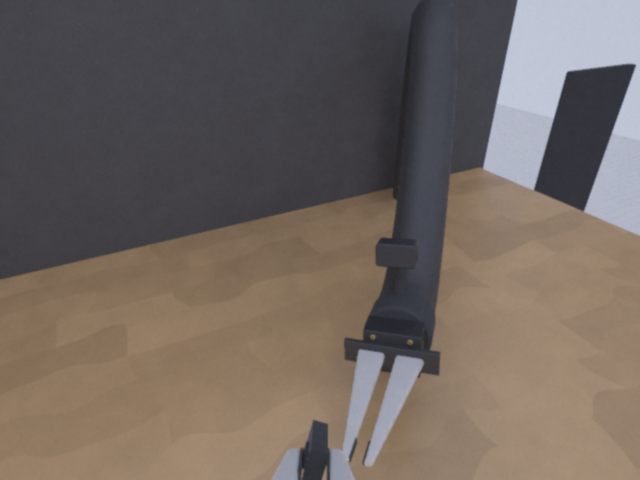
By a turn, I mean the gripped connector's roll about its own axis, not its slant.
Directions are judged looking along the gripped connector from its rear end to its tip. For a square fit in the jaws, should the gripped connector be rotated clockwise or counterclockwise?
counterclockwise
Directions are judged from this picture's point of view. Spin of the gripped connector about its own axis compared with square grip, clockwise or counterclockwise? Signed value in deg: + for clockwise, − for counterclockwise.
+16
